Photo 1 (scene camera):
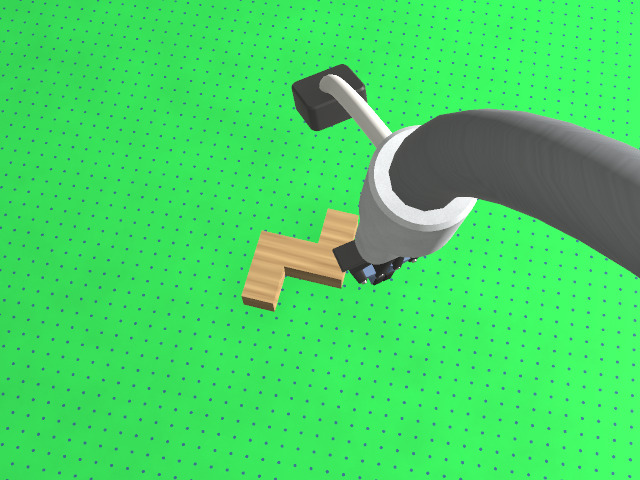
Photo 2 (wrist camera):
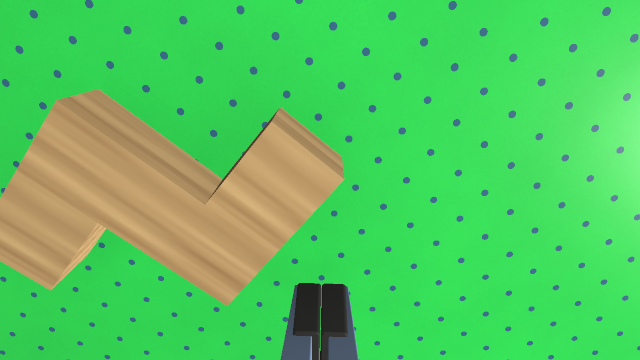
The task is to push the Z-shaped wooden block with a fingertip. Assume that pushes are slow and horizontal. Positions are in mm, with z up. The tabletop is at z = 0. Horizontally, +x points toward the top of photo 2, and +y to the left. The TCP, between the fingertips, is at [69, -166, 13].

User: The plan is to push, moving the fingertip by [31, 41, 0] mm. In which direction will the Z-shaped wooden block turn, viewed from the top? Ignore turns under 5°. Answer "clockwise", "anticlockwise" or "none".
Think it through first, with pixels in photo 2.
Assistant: The push goes from [321, 301] to [202, 227].
In photo 2, it goes mostly left.
The center of mass is at [164, 199]. Projected to the push's height, it's at [161, 202].
The push's line passes through the center of mass.
Pushing left, through the center of mass, slides it with almost no turn.
Answer: none
